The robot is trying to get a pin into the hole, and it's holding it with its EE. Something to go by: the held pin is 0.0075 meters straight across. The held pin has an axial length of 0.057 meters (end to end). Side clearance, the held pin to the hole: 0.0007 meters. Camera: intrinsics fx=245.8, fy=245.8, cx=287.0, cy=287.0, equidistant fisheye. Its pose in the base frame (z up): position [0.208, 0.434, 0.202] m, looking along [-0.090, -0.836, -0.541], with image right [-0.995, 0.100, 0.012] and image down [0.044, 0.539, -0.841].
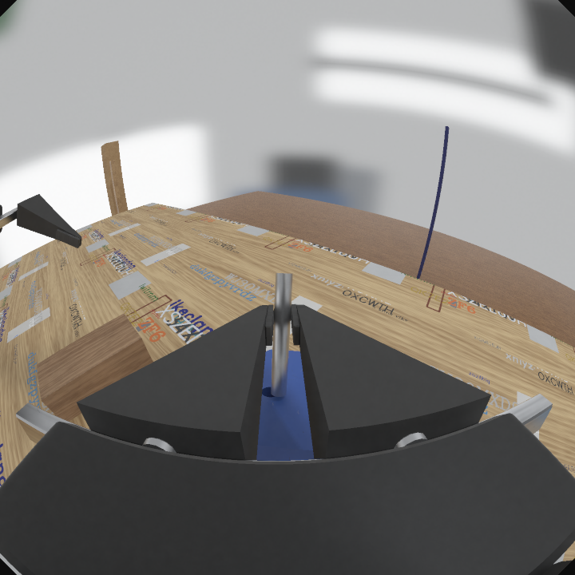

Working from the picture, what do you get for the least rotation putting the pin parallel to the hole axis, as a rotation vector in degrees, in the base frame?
[-8, 1, 0]
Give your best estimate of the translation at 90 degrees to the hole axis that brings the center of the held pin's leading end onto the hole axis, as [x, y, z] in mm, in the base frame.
[4.0, -3.6, -1.1]
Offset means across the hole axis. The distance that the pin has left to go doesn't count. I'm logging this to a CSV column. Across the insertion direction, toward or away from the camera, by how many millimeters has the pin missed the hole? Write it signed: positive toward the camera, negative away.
3
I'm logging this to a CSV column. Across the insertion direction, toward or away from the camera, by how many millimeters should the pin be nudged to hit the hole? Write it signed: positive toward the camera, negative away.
-3
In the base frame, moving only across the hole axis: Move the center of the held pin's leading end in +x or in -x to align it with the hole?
+x
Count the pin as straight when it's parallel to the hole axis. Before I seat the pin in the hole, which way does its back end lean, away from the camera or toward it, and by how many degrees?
Away from the camera, by 8 degrees.
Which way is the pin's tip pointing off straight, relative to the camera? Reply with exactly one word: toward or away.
toward
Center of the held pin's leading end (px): [278, 393]
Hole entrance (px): [270, 391]
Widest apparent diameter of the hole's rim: 18 px
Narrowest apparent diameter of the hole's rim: 10 px
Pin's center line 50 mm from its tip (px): [283, 290]
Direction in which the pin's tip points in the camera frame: [-0.05, 1.00, 0.07]
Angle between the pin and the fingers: 100°
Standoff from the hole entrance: 2 mm
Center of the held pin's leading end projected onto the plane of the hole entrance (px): [278, 396]
